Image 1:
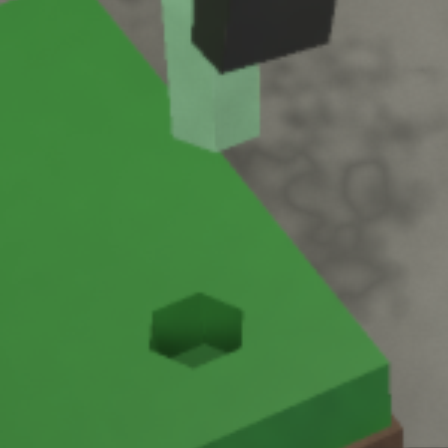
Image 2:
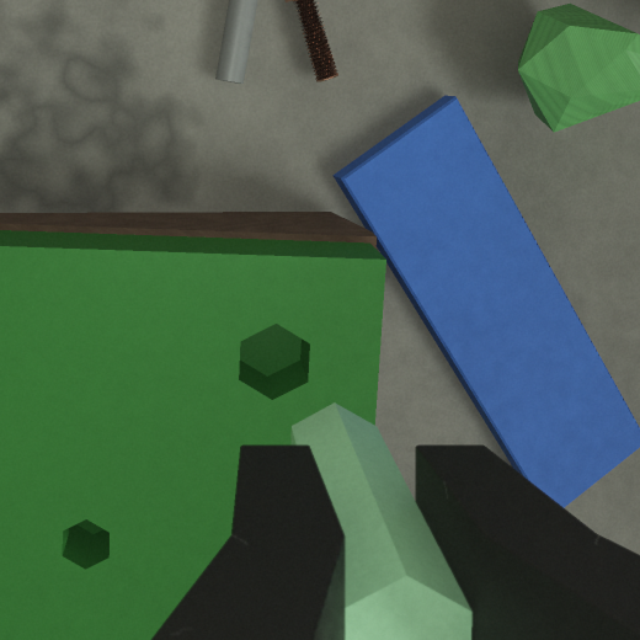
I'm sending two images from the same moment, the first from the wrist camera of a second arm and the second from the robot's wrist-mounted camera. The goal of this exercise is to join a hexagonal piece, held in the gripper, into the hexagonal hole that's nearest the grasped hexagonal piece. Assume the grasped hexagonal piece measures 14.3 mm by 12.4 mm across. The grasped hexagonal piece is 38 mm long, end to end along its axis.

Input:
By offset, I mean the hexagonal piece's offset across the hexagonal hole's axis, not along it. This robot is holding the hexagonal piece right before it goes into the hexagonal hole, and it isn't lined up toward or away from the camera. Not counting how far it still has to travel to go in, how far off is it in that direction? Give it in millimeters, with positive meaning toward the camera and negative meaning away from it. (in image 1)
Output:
+1.9 mm
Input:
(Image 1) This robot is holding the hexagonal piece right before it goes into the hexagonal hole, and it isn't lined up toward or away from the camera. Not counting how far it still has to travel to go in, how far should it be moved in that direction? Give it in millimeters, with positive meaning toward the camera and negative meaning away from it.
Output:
-1.9 mm
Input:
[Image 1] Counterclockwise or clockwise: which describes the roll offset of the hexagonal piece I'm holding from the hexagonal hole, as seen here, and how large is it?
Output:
Counterclockwise, 2°.
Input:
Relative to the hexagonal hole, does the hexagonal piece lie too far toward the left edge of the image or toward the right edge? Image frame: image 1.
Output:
It lies too far toward the right edge.
